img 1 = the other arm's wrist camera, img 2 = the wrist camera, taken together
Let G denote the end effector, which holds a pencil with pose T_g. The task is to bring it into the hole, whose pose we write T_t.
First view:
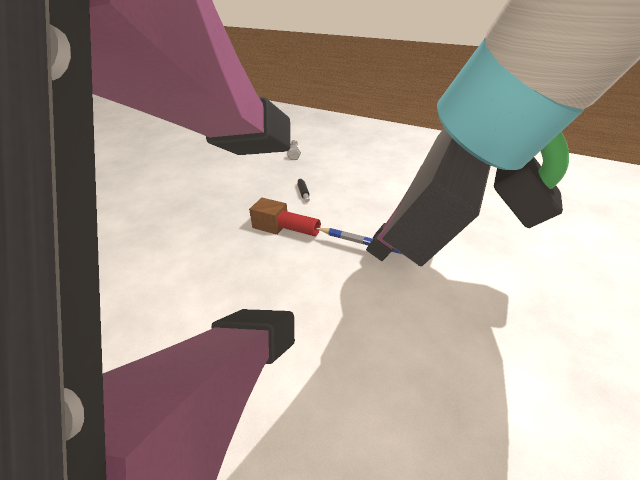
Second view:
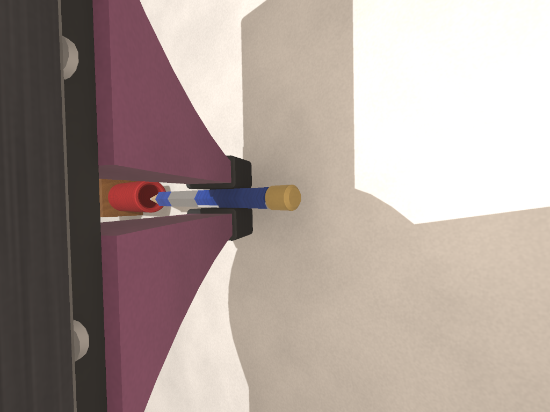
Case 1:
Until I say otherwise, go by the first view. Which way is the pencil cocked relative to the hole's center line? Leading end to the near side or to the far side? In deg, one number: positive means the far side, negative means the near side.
0

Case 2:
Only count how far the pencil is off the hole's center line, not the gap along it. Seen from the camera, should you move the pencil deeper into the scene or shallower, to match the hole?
Deeper

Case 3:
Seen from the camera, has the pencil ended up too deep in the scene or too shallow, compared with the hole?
Too shallow

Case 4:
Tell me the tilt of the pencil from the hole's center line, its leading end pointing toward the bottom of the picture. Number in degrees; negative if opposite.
0
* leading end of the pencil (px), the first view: x=316, y=228
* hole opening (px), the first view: x=317, y=227
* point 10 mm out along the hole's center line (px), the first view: x=327, y=230
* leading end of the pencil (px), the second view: x=150, y=199
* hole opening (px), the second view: x=151, y=196
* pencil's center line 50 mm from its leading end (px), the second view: x=207, y=198
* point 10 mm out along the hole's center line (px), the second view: x=160, y=196
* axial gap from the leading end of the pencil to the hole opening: 0.2 mm
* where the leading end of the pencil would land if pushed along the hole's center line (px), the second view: x=150, y=199
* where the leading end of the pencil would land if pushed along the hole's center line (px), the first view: x=316, y=228
